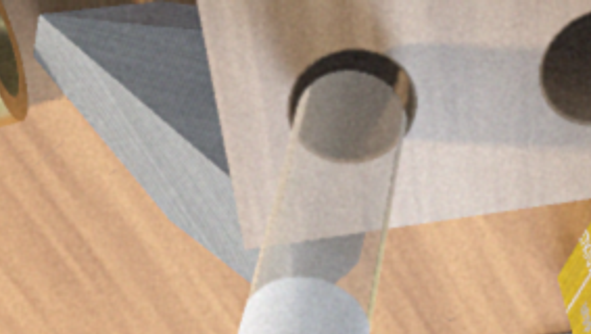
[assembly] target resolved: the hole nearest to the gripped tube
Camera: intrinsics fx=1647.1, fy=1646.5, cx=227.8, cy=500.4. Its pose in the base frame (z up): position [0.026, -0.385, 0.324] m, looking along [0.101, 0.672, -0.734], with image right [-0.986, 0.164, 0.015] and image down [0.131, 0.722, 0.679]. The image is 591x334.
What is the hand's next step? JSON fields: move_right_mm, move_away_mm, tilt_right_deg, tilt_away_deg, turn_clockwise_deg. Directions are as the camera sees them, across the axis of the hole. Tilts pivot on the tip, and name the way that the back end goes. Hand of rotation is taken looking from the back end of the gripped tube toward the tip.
{"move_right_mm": 0.1, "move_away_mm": 2.3, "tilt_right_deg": 11, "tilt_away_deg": -1, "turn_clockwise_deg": 0}
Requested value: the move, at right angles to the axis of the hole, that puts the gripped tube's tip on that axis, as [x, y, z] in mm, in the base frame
[-0.2, 2.3, 0.0]
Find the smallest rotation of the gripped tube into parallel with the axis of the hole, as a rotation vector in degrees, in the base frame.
[1, -11, 0]
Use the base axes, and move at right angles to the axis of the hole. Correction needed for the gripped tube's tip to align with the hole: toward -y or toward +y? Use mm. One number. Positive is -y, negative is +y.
-2.3
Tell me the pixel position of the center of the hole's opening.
(352, 107)
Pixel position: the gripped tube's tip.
(352, 115)
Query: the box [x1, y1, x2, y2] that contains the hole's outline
[290, 50, 413, 161]
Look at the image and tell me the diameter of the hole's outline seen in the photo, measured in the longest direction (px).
124
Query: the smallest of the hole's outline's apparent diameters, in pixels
109
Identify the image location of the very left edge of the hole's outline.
(291, 117)
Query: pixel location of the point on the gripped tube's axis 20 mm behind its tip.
(331, 211)
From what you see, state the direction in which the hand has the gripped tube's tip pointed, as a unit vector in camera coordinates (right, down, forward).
[0.17, -0.71, 0.69]
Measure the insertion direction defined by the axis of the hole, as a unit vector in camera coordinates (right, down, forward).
[-0.01, -0.68, 0.73]
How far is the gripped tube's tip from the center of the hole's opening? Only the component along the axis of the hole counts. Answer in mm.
5.9 mm
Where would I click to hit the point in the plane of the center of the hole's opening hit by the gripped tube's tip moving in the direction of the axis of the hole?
(348, 91)
